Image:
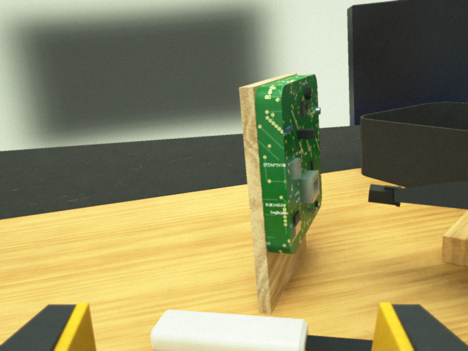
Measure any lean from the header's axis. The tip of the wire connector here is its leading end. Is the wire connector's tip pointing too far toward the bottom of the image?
No
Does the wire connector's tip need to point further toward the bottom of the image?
Yes
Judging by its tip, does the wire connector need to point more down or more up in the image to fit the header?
down
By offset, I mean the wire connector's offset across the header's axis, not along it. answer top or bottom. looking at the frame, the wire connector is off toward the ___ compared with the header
bottom
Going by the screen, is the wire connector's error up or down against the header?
The error is down on the screen.
